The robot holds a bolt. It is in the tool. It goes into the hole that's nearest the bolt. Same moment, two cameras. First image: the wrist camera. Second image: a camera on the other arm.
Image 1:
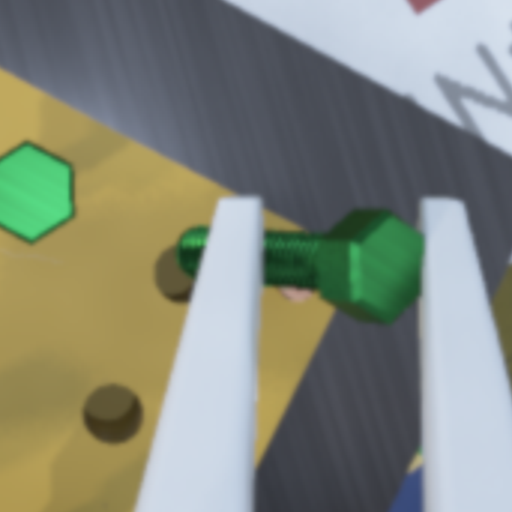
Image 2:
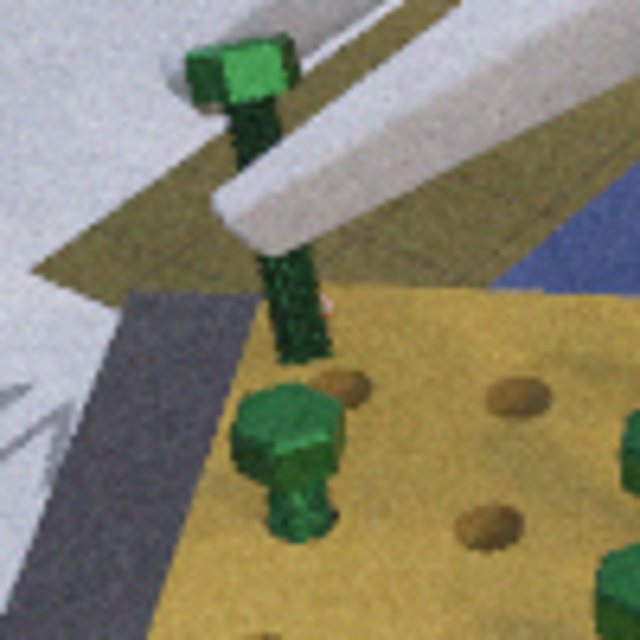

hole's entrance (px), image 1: (184, 273)
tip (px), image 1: (196, 252)
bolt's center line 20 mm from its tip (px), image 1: (315, 261)
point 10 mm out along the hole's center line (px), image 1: (193, 278)
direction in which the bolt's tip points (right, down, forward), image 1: [-0.67, 0.07, 0.74]
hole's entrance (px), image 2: (339, 390)
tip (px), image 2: (306, 359)
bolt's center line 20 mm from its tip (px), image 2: (261, 156)
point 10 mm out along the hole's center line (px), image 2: (328, 308)
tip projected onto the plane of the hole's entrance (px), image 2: (311, 390)
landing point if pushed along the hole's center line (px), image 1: (192, 251)
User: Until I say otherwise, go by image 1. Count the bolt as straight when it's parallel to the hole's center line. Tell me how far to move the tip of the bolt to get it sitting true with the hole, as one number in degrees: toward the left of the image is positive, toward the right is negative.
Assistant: -29°
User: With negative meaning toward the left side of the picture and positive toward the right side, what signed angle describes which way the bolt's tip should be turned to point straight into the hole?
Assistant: +29°
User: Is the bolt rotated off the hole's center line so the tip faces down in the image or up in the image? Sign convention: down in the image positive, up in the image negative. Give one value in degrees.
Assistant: -1
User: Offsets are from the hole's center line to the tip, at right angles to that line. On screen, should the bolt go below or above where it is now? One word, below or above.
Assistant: below
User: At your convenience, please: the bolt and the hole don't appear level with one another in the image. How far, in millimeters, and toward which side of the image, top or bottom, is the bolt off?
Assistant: Toward the top, 3 mm
